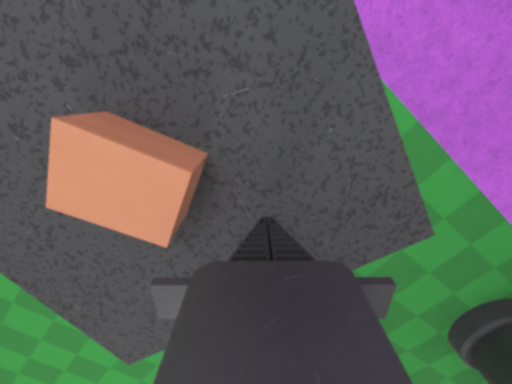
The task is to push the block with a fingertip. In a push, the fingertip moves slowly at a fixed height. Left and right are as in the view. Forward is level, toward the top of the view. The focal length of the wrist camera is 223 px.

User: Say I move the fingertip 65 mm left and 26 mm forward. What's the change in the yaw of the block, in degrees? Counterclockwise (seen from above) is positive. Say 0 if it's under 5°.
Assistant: 0

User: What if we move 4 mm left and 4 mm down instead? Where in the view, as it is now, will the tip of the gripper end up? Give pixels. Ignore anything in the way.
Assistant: (261, 221)

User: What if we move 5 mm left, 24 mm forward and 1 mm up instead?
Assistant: (259, 196)
